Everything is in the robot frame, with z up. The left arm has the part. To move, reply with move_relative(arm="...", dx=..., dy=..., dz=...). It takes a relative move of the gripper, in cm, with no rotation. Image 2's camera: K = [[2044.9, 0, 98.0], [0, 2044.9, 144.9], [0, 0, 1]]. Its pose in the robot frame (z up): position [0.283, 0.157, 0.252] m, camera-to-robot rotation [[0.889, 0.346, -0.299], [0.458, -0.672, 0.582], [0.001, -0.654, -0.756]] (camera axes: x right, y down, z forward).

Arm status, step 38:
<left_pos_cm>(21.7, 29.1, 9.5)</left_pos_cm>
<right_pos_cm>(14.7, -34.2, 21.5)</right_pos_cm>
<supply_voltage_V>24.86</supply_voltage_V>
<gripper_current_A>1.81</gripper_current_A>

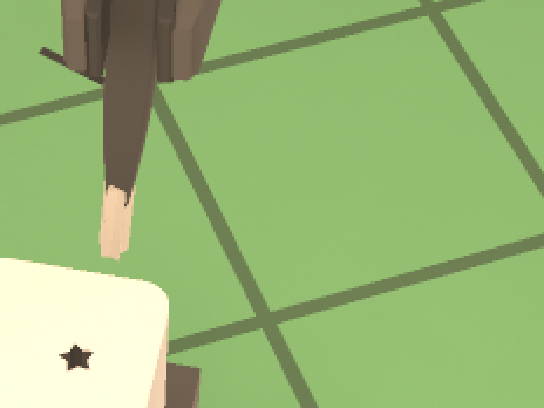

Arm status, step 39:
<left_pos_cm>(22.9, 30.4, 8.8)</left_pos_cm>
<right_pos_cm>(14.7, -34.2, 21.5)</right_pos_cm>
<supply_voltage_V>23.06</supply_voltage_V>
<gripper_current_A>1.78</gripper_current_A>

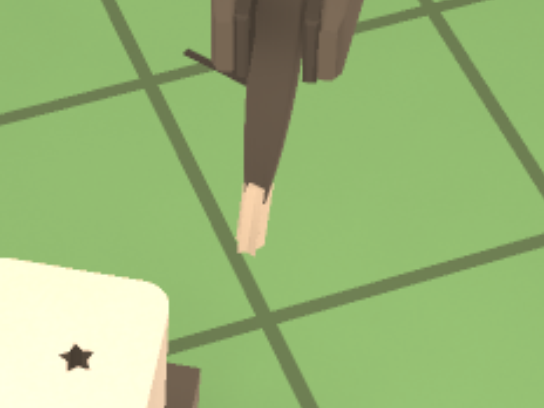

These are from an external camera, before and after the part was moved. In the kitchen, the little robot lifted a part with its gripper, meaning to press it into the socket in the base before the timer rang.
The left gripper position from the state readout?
(22.9, 30.4, 8.8)
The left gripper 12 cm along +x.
move_relative(arm="left", dx=12.0, dy=0.0, dz=0.0)
